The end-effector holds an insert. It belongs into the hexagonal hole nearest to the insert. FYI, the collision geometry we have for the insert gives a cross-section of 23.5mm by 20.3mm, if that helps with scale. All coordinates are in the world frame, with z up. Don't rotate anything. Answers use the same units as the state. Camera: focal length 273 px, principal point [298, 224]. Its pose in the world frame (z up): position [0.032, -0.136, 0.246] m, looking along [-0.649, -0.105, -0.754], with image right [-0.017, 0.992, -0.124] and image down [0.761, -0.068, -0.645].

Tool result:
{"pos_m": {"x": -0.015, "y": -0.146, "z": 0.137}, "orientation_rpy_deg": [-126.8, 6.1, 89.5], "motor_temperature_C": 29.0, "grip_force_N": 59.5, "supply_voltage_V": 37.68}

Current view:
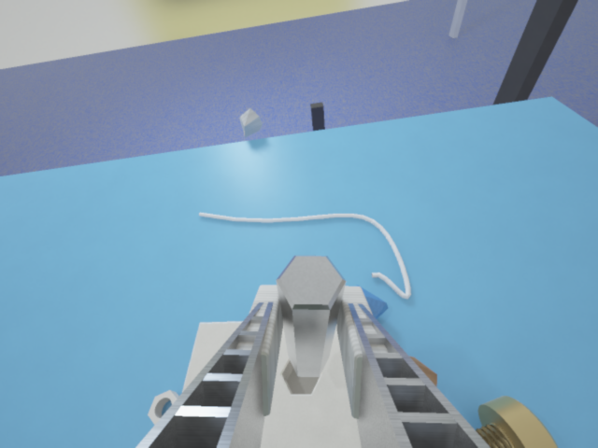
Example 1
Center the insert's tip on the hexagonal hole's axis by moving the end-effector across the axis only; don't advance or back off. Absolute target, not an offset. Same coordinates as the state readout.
{"x": -0.015, "y": -0.155, "z": 0.137}
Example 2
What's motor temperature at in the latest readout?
29.0 C
